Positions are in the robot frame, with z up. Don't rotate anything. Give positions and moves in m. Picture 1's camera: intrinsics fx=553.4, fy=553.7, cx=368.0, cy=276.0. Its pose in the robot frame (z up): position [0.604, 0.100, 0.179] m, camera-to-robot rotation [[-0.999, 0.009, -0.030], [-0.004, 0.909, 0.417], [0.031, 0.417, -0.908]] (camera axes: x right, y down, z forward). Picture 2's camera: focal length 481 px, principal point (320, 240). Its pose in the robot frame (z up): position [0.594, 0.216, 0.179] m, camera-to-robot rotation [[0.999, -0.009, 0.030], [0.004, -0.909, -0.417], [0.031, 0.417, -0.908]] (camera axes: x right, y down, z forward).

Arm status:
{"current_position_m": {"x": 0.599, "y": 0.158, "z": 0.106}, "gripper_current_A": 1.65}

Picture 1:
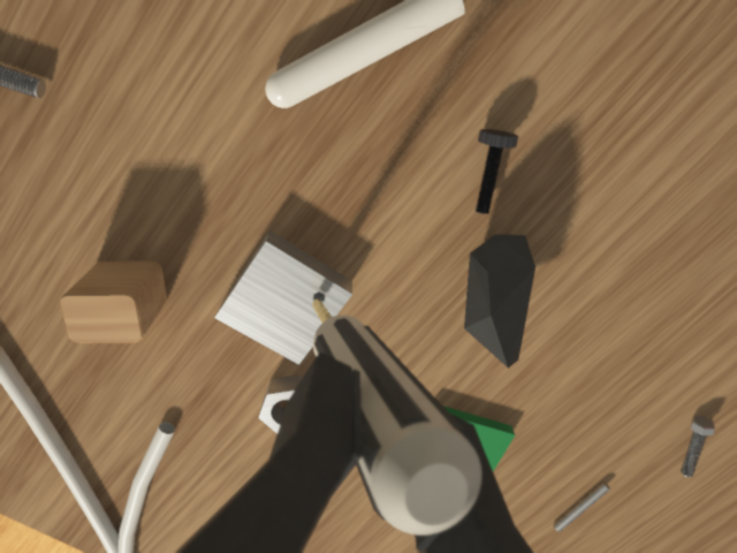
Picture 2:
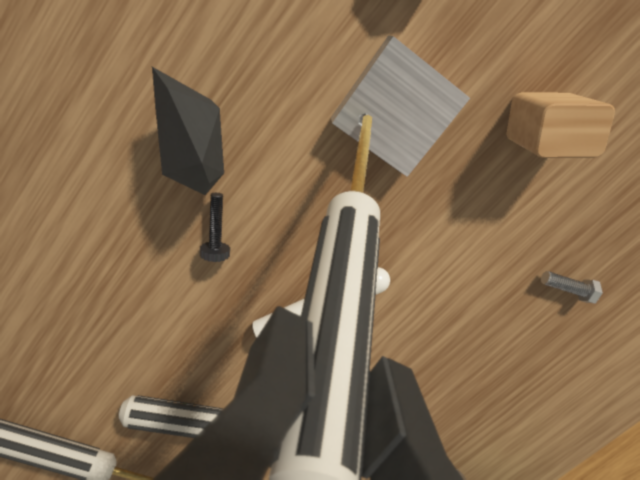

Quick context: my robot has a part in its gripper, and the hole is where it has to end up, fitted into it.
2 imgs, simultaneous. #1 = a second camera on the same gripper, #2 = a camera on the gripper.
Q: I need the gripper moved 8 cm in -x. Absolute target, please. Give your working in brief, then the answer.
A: Now at {"x": 0.599, "y": 0.158, "z": 0.106}
Move by {"x": -0.080, "y": 0.000, "z": 0.000}
x: 0.599 - 0.080 = 0.519
y: 0.158 + 0.000 = 0.158
z: 0.106 + 0.000 = 0.106
Final answer: {"x": 0.519, "y": 0.158, "z": 0.106}
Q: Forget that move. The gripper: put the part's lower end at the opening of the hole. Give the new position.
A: {"x": 0.598, "y": 0.157, "z": 0.103}
